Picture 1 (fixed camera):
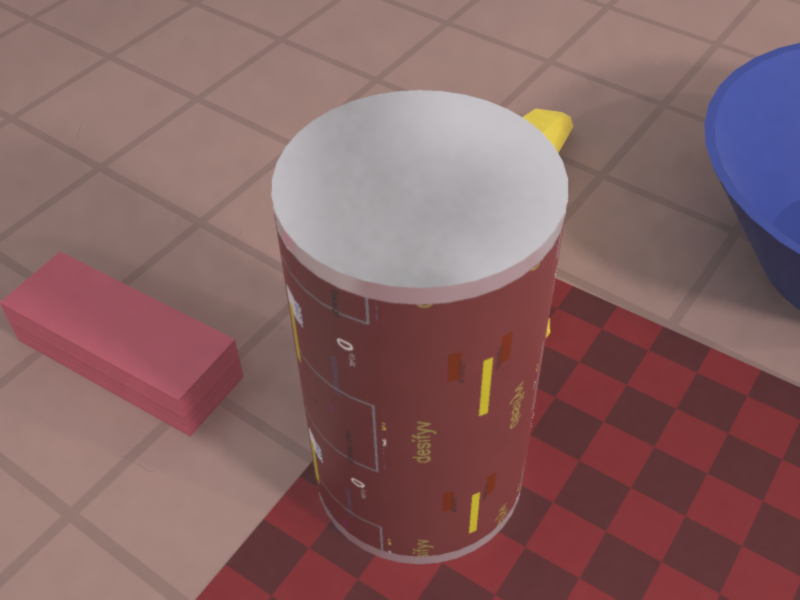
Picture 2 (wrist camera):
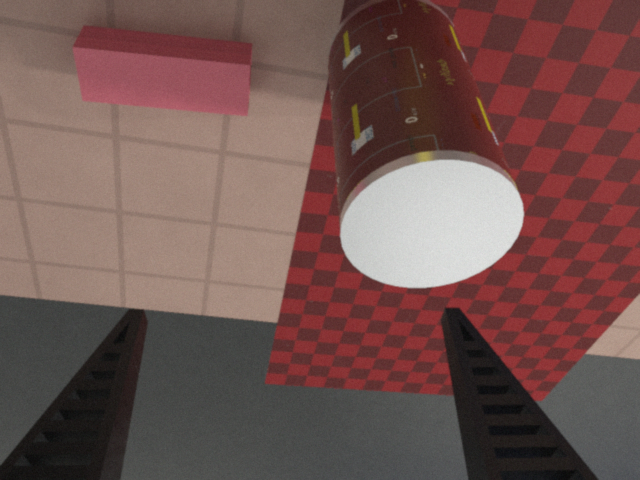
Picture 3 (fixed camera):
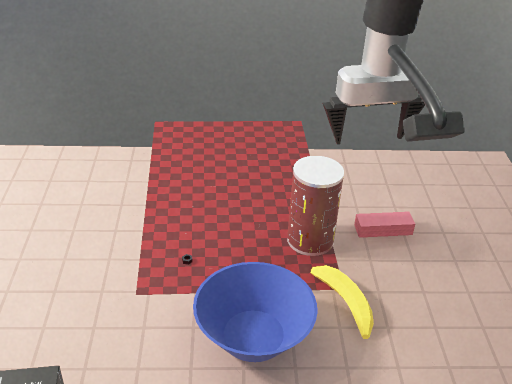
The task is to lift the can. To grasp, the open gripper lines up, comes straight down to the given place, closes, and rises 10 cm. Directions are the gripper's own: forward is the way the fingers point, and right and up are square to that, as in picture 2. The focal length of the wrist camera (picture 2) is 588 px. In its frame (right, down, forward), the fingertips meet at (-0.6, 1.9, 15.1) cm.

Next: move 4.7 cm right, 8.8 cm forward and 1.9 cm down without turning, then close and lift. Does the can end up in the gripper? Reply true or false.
true
